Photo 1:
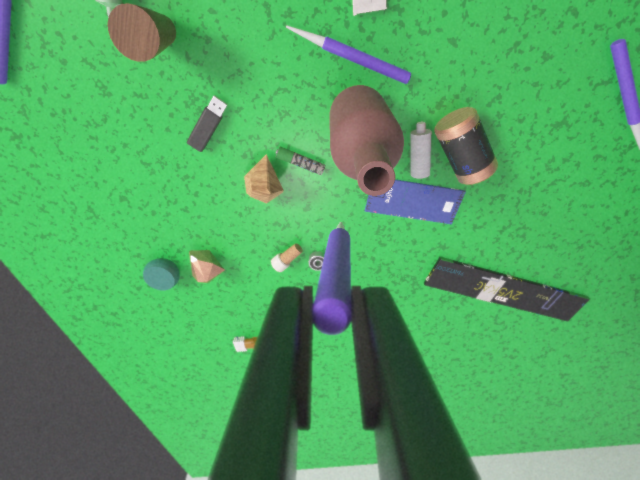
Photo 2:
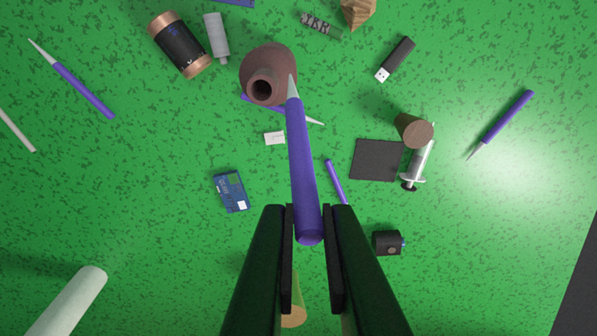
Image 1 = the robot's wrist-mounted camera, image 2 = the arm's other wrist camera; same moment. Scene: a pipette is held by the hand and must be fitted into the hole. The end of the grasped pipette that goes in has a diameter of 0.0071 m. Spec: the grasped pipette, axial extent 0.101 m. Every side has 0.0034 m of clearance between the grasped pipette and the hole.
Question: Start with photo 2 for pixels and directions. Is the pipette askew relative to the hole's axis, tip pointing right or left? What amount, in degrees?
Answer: 3.7° left
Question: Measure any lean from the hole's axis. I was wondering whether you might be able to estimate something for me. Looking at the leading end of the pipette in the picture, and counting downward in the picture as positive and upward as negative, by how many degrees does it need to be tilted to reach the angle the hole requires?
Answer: +18.8°
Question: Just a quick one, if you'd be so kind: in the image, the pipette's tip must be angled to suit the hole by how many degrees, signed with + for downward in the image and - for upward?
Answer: +18.8°
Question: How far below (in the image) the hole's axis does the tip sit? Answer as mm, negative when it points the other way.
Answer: -13.1
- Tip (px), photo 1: (341, 223)
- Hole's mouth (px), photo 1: (376, 179)
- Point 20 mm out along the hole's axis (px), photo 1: (381, 195)
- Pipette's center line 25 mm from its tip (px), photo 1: (339, 235)
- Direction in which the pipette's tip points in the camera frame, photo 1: [0.08, -0.25, 0.96]
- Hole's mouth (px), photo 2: (261, 90)
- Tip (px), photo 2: (290, 74)
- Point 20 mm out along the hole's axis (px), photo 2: (257, 97)
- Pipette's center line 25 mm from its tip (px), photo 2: (293, 99)
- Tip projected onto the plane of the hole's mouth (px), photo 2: (290, 69)
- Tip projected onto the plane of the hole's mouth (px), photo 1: (339, 200)
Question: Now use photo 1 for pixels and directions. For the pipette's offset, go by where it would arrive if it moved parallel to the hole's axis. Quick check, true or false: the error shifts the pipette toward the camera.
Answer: False
